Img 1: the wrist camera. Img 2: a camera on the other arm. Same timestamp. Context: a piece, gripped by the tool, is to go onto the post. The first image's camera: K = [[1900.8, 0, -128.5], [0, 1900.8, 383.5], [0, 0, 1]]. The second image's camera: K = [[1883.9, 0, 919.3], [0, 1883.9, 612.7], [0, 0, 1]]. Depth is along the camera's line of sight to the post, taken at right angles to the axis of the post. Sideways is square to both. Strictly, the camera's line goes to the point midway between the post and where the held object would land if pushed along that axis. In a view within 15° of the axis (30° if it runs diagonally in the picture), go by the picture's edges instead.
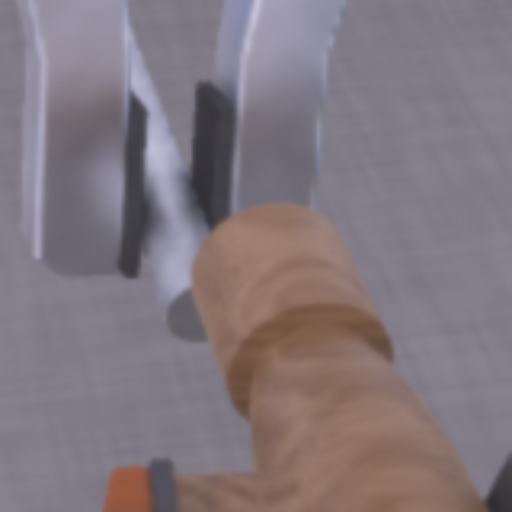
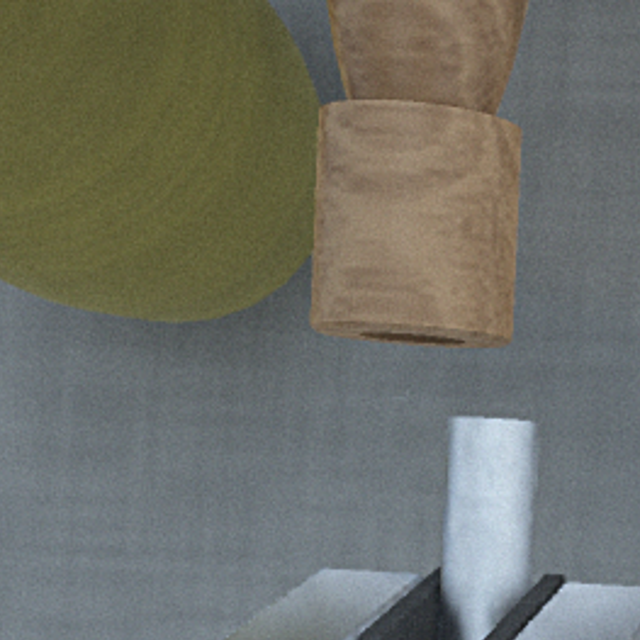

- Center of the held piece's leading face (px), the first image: [266, 266]
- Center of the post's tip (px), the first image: [202, 313]
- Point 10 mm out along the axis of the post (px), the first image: [231, 394]
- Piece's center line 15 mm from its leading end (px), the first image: [320, 394]
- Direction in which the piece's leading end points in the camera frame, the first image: [-0.08, -0.62, 0.78]
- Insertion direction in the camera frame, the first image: [-0.08, -0.62, 0.78]
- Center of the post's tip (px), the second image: [494, 420]
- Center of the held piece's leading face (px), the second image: [412, 338]
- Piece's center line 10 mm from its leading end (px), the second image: [420, 163]
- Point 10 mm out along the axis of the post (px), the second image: [501, 256]
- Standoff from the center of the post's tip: 4.2 mm
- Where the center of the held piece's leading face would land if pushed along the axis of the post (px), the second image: [409, 410]
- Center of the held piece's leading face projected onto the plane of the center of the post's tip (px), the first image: [252, 234]
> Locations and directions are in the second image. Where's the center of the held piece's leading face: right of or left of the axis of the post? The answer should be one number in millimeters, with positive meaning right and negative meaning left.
-4.9
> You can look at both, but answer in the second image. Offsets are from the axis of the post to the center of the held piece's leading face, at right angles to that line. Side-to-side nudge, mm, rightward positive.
4.9 mm
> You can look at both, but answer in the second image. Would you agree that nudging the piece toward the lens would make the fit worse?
Yes
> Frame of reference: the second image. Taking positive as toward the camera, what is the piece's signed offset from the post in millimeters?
+5.9 mm
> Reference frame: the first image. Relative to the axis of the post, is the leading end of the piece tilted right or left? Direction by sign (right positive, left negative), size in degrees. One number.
0
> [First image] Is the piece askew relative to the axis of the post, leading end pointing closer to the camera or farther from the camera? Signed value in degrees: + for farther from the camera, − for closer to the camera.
0
